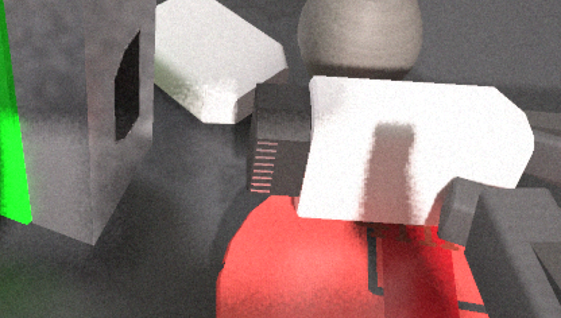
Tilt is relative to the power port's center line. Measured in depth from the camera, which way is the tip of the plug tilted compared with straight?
Toward the camera
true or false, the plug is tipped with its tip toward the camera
true
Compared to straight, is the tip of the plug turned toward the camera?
Yes
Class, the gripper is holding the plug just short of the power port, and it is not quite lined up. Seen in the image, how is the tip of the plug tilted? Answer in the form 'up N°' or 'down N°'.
down 14°
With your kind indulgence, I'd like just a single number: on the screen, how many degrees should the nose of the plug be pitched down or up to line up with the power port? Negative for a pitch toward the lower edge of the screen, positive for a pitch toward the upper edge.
+14°
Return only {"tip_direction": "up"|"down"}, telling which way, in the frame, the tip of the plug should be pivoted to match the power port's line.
{"tip_direction": "up"}
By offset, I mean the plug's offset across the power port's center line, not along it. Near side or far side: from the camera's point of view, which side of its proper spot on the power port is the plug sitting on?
Far side
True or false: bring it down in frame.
False
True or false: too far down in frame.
True
